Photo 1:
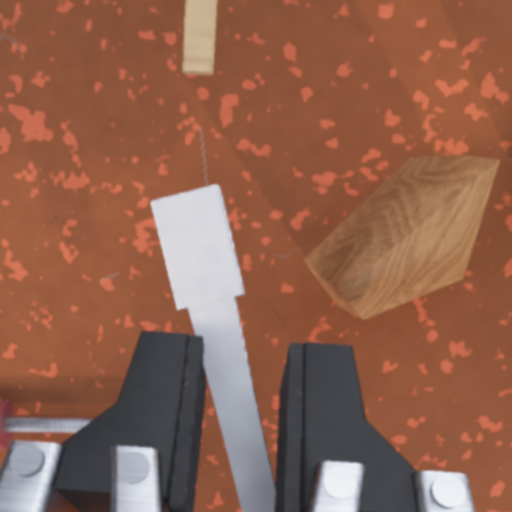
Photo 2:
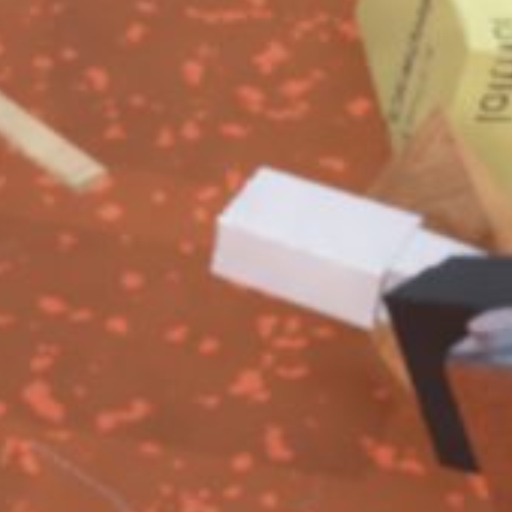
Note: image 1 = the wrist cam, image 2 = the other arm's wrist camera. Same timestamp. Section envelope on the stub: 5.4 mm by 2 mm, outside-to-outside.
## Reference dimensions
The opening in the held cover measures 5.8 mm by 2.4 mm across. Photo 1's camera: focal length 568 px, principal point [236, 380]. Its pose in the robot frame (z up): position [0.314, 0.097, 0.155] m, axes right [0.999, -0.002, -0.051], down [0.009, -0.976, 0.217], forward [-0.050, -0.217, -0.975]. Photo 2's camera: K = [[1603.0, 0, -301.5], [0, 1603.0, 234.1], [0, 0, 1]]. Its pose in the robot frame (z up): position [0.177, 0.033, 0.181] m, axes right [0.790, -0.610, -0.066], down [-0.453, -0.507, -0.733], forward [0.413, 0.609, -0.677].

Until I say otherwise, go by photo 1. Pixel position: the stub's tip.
[197, 72]

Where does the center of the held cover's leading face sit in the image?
[187, 196]

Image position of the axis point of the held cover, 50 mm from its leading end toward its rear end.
[254, 479]

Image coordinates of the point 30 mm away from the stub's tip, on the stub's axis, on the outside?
[189, 249]

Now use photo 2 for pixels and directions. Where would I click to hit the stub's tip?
[91, 181]

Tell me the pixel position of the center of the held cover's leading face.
[236, 219]

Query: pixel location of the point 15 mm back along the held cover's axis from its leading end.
[370, 264]

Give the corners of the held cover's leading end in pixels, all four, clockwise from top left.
[262, 165], [255, 220], [210, 274], [217, 218]

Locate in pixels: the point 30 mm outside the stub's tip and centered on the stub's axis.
[279, 319]

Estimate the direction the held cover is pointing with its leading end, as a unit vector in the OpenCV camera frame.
[-0.77, -0.33, 0.55]

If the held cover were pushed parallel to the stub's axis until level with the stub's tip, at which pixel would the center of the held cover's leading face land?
[100, 125]

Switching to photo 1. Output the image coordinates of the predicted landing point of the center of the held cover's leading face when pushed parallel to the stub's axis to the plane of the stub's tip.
[193, 55]

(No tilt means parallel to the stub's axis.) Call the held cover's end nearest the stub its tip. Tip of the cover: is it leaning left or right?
Left.

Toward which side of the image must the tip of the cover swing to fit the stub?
Right

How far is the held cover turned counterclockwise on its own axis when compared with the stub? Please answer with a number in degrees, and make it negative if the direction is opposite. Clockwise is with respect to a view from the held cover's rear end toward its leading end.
-1

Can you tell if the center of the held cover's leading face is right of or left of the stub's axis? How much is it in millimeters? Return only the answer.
left, 0.8 mm

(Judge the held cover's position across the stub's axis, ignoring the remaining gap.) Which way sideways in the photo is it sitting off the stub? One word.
left

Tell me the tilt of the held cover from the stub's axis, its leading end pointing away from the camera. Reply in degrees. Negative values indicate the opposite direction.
7

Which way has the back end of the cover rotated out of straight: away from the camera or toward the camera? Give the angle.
Toward the camera, 7°

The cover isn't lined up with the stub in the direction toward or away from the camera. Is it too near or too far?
Too near

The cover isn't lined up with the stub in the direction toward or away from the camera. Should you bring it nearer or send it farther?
Farther

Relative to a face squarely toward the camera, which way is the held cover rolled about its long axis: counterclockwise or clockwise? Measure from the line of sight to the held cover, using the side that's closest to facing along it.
counterclockwise
